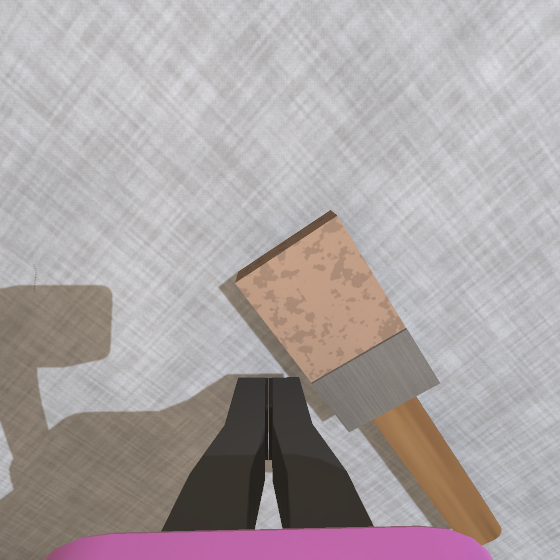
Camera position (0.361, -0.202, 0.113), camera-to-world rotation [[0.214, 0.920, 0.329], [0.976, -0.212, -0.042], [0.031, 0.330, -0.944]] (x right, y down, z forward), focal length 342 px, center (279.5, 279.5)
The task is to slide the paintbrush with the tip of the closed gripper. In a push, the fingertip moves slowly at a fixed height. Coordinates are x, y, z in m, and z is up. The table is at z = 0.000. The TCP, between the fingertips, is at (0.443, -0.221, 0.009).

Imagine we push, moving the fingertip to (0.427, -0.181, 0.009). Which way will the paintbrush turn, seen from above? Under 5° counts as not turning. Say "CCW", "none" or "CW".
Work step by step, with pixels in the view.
The push goes from (268, 403) to (369, 343).
In the view, it goes mostly right.
The center of mass is at (384, 392). Projected to the push's height, it's at (386, 396).
The push's line passes above the center of mass.
Pushing right, above the center of mass, turns it clockwise.
Answer: CW

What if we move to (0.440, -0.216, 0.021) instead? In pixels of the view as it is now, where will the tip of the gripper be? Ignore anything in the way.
(279, 416)

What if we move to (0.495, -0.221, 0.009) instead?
(296, 502)

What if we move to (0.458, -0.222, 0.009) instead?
(273, 435)
